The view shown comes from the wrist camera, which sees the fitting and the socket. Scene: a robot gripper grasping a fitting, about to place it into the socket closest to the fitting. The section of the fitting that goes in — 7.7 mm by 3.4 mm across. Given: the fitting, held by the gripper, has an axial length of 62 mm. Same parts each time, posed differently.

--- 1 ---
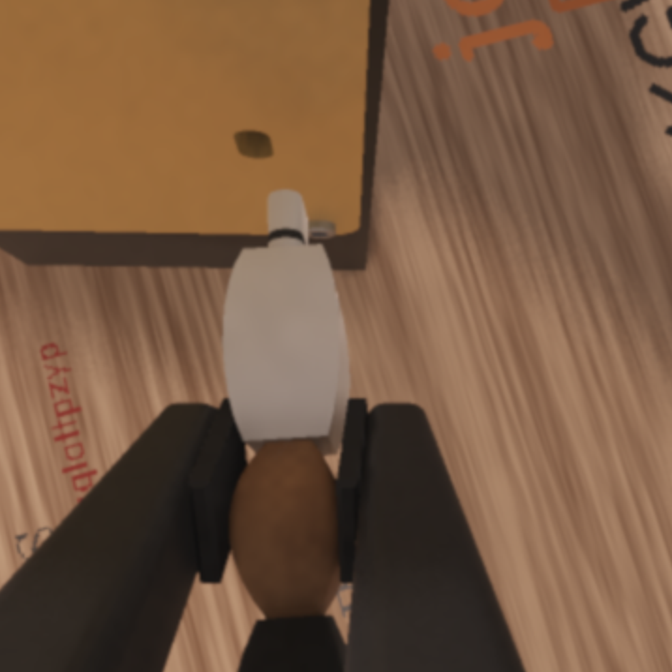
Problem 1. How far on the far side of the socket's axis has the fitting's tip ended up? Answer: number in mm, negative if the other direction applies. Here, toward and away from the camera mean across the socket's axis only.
-1.3
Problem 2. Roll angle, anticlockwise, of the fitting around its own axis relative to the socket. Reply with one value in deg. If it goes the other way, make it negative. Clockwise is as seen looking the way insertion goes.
4
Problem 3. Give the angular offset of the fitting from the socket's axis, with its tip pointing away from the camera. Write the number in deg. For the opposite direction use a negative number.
10

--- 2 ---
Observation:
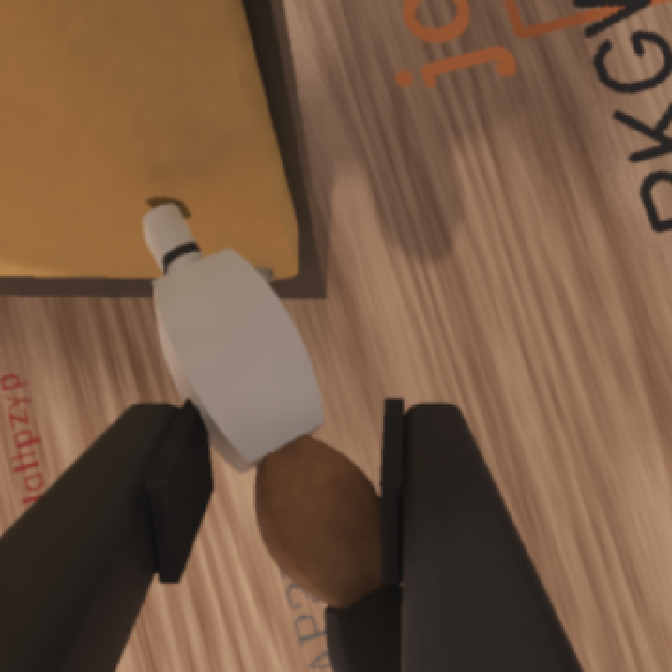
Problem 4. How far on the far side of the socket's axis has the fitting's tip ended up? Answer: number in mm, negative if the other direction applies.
-6.6
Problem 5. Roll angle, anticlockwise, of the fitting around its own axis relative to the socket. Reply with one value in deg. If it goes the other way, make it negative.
-13

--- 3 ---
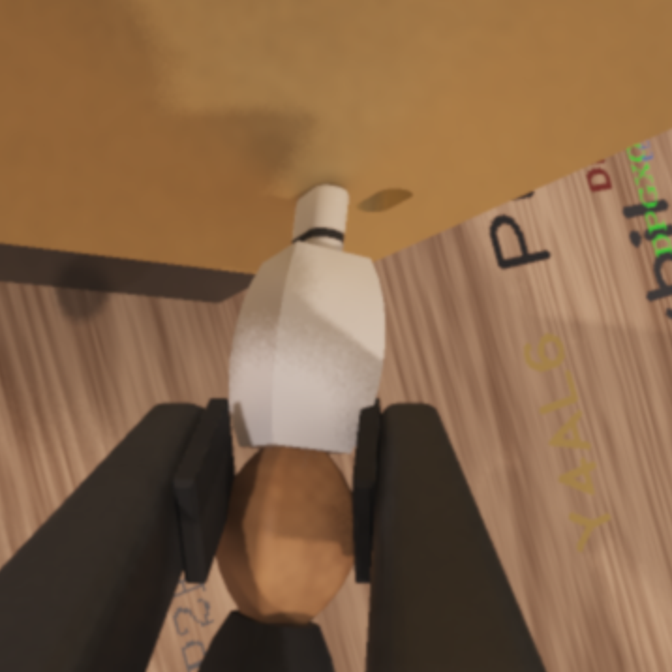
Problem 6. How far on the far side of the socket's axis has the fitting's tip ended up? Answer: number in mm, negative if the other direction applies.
-1.9
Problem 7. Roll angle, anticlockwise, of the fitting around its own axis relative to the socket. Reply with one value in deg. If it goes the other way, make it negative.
3
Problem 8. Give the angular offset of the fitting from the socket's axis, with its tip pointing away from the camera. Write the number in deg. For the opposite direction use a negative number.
2

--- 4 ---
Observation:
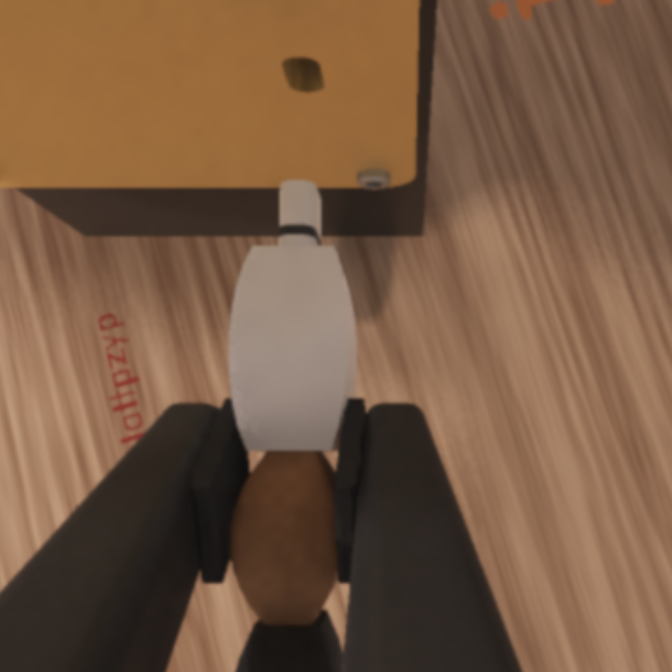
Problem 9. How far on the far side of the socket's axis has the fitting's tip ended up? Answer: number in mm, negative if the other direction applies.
0.0
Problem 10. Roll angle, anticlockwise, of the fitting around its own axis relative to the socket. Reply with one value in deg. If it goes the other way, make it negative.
0
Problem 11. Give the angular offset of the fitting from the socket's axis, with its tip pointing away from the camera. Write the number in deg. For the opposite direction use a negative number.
0

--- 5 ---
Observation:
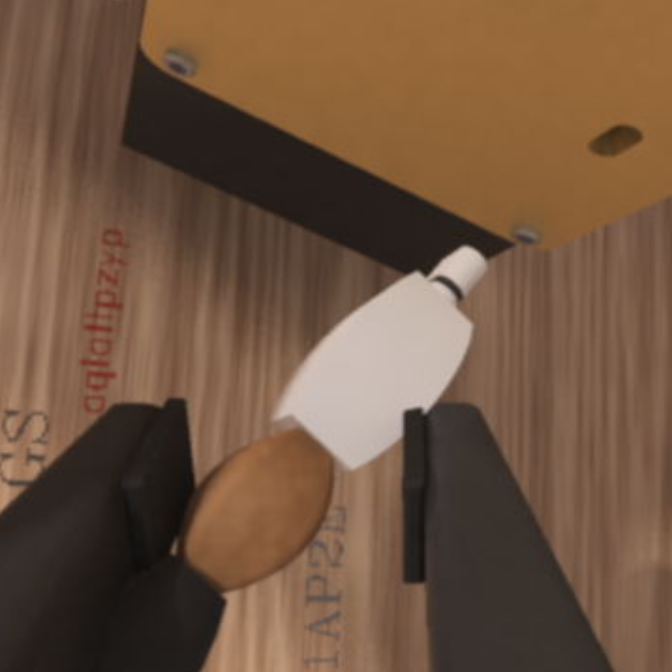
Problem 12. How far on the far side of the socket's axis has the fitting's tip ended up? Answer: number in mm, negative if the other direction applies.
-3.2
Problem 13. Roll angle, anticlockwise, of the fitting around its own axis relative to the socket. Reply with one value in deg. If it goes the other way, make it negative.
2
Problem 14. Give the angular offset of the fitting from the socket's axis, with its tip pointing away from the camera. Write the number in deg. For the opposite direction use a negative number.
10

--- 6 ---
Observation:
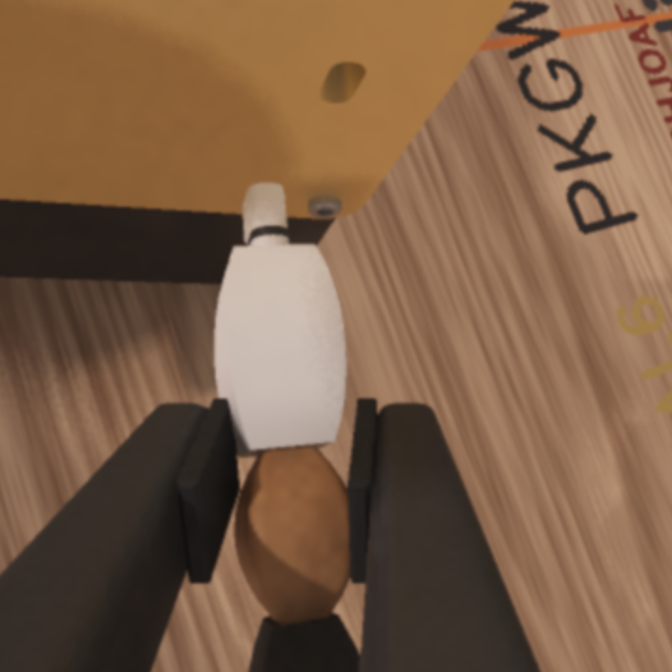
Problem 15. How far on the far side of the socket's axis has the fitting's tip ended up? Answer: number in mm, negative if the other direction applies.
1.0
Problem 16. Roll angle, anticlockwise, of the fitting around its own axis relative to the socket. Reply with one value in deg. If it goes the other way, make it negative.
3
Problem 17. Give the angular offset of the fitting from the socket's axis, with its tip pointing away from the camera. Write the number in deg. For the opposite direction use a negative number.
-3

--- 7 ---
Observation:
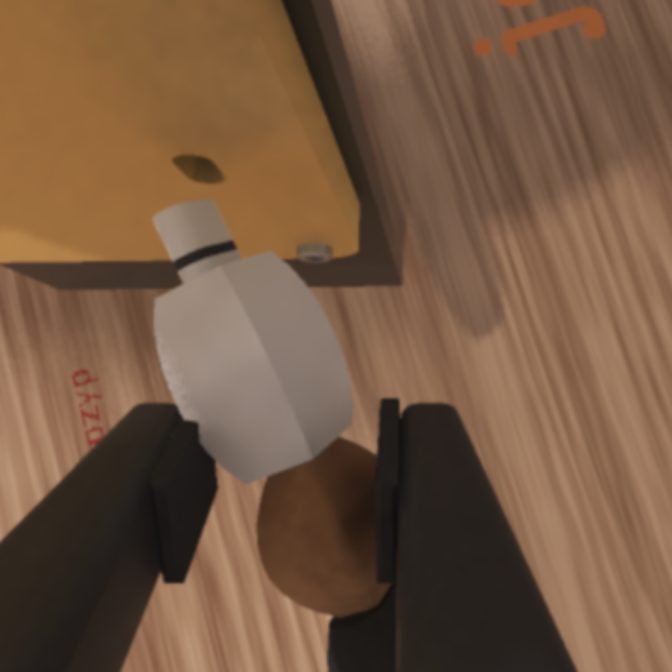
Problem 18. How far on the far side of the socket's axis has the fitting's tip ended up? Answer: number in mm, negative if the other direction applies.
-0.8
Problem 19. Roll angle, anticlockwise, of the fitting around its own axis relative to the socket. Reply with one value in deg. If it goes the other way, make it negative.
19
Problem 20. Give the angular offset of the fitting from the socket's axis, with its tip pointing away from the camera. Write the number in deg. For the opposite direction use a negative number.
-6

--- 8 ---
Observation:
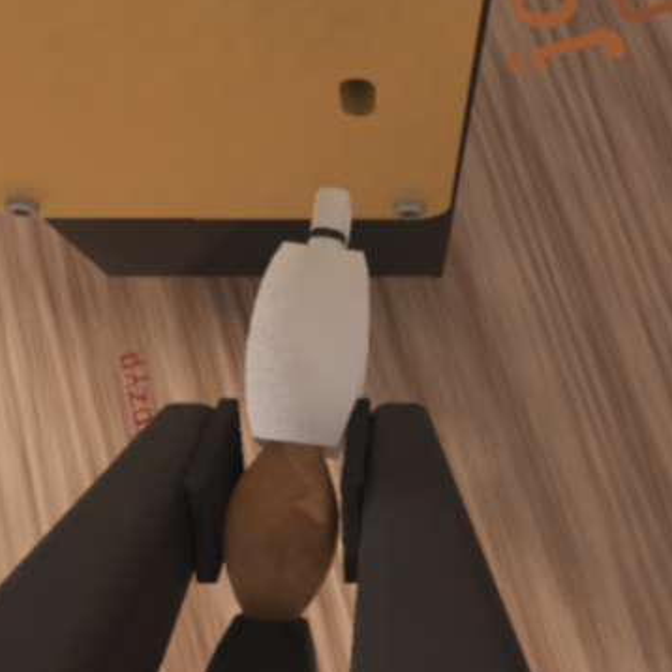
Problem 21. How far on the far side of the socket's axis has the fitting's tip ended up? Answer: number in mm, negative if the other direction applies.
0.3
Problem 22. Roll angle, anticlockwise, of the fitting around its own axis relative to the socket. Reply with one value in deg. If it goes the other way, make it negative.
-2
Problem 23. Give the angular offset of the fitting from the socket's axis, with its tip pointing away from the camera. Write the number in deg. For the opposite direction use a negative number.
2
